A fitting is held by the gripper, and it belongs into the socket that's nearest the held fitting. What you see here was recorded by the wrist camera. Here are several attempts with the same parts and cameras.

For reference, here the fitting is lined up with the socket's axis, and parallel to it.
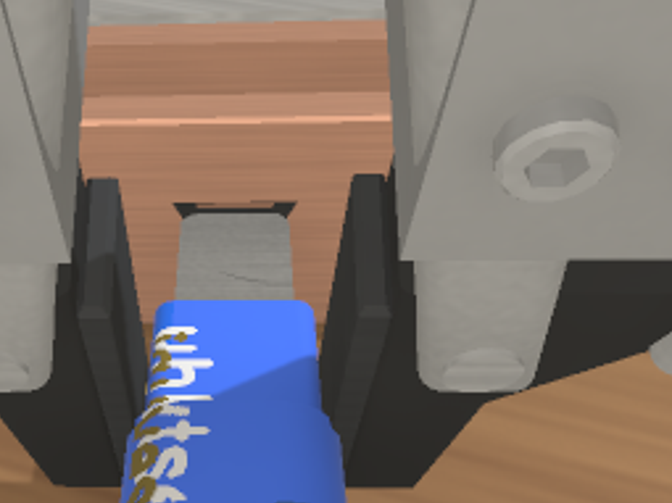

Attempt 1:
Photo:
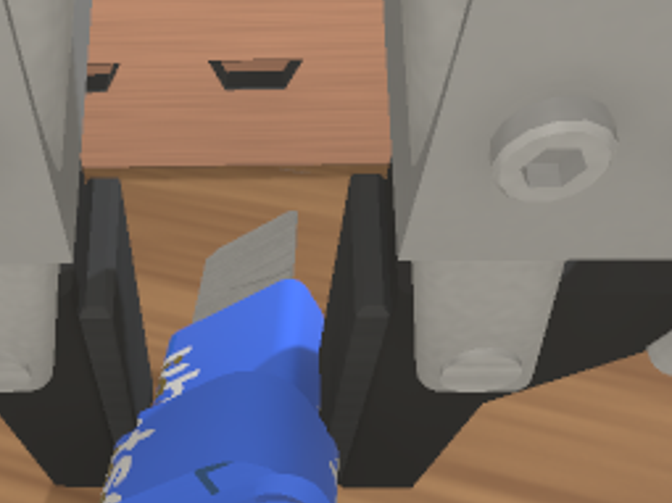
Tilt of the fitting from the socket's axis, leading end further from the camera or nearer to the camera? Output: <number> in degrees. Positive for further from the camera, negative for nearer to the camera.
4
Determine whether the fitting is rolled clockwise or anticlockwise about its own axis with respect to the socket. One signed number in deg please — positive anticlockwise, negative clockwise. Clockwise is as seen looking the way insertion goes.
32
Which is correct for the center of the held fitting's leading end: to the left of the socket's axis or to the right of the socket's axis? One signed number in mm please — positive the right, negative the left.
0
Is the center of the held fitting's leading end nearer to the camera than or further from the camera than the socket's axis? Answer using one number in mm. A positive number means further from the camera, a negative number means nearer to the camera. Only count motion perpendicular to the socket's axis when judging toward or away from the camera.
-2
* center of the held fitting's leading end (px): [258, 238]

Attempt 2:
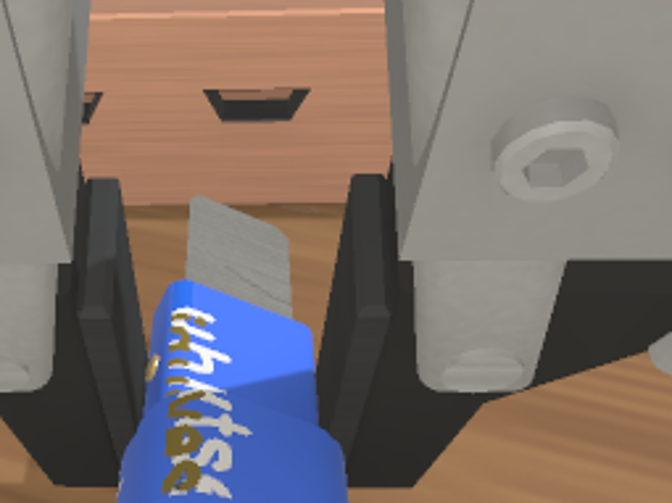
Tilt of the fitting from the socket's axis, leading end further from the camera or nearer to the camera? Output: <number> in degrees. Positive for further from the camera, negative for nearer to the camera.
0
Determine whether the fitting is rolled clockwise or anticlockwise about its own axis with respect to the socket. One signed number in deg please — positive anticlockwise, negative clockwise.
-25
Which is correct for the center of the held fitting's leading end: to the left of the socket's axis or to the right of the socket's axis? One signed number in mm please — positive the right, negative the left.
-3
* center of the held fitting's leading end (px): [233, 220]

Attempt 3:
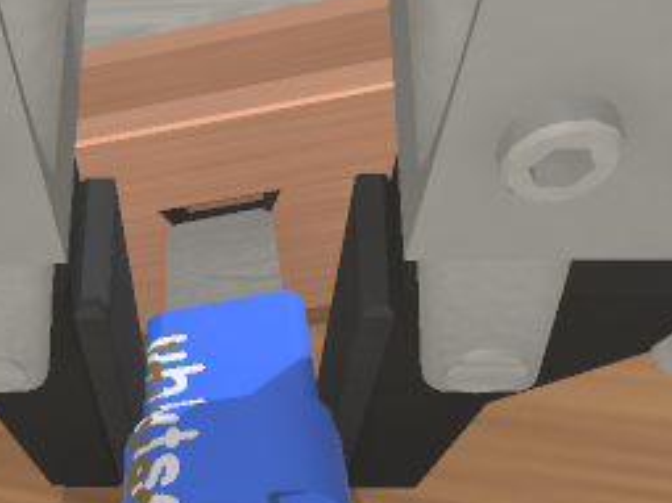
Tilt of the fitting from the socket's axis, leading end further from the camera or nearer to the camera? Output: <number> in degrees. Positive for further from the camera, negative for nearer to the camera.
1
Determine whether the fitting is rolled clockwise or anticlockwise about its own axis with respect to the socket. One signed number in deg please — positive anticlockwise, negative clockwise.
0
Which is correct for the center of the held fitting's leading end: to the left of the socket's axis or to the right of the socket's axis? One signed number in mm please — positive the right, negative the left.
0
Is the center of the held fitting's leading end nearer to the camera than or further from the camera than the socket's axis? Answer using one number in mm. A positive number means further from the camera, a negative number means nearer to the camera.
0
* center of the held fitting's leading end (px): [220, 226]

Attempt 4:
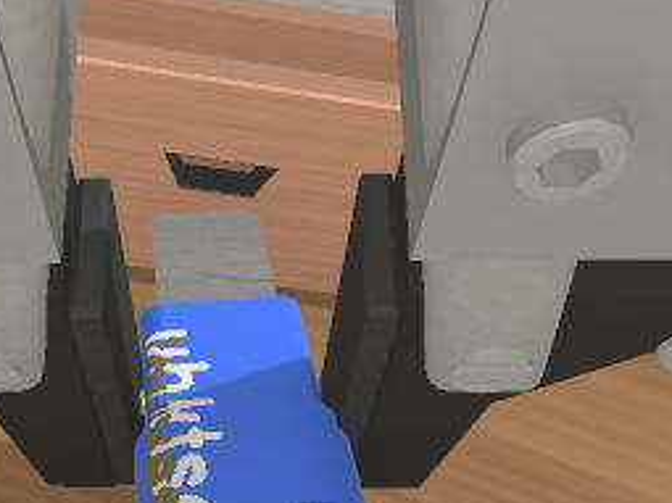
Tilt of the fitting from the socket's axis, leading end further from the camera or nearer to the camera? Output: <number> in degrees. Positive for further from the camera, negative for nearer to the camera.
-1
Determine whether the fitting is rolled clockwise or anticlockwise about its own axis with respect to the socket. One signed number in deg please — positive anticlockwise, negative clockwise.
10
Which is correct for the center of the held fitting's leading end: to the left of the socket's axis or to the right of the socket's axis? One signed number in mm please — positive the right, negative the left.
-1
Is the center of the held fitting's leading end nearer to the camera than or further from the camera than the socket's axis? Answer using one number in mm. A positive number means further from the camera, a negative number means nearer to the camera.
-1
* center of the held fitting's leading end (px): [203, 221]

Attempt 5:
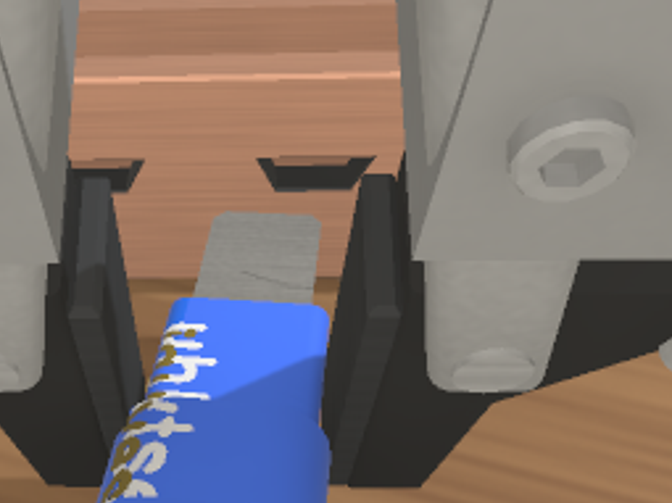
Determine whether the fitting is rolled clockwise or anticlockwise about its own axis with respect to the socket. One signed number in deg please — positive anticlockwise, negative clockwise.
0
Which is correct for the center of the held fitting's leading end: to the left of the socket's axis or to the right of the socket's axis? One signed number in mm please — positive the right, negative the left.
-5
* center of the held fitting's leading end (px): [268, 223]

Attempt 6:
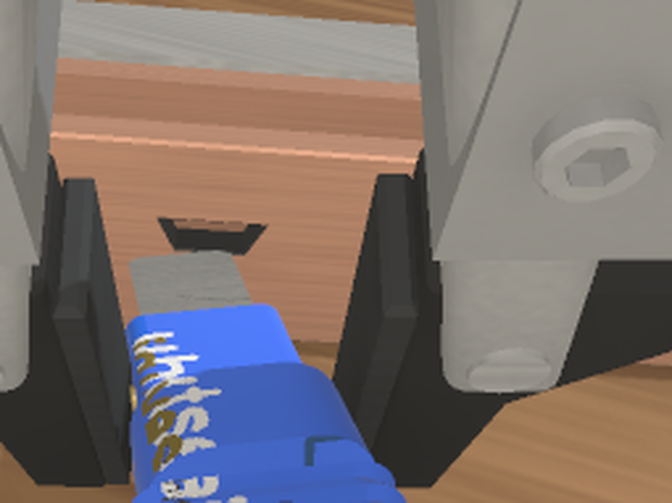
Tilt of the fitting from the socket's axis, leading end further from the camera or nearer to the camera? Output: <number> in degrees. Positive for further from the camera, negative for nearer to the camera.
6
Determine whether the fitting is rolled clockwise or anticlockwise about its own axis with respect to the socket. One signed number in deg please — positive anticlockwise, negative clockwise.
6
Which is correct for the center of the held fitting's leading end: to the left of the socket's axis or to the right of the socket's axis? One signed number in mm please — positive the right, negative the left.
-4
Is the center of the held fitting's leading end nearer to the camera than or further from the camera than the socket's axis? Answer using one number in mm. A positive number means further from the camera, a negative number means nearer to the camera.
-1
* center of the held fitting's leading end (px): [177, 264]

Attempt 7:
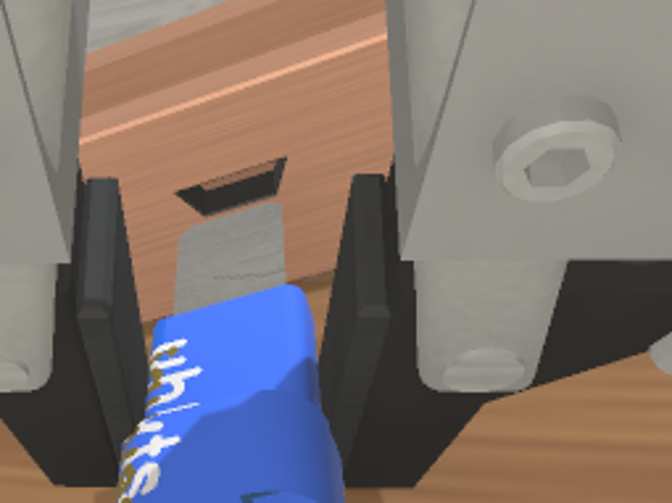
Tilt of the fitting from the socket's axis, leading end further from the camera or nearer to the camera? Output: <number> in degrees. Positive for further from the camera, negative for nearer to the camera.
0
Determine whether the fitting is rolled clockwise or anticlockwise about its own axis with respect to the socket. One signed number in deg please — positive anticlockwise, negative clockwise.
0
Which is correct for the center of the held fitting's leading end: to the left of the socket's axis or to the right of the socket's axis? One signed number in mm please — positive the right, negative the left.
0
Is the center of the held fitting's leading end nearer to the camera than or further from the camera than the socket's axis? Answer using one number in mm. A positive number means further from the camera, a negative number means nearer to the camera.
0
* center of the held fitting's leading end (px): [233, 223]
